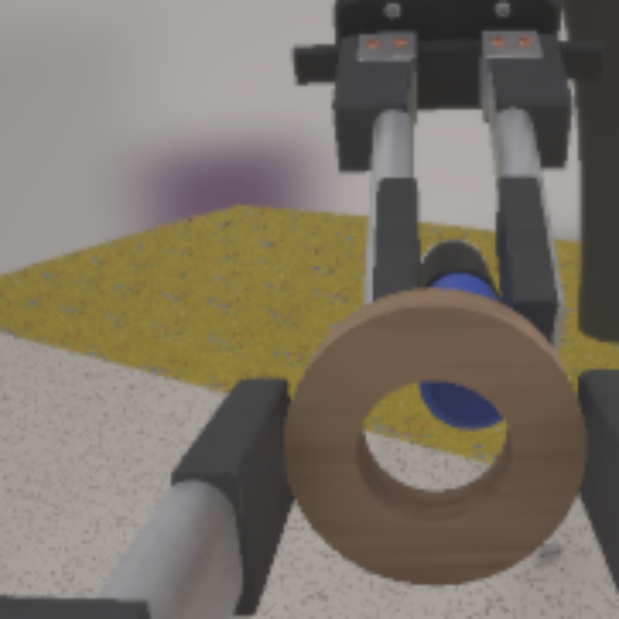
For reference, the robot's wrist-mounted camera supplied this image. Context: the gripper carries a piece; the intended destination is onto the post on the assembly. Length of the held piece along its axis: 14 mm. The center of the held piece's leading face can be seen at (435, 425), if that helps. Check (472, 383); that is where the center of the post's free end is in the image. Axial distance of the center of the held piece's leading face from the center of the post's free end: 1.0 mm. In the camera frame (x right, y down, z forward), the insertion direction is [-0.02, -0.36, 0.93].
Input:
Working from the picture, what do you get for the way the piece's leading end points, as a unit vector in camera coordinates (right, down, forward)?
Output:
[0.01, -0.38, 0.93]

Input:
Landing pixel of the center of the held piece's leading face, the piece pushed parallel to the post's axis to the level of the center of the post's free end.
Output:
(435, 423)

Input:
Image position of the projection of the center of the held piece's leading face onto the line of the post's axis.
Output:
(472, 384)

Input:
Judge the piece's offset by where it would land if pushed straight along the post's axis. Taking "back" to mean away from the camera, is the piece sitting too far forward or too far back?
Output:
too far back

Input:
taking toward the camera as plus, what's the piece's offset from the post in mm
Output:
-7.2 mm

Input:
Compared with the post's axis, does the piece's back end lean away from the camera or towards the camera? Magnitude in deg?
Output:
away, 1°

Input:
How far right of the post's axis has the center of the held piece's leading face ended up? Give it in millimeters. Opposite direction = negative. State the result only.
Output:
-7.5

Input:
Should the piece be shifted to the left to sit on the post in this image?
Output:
No
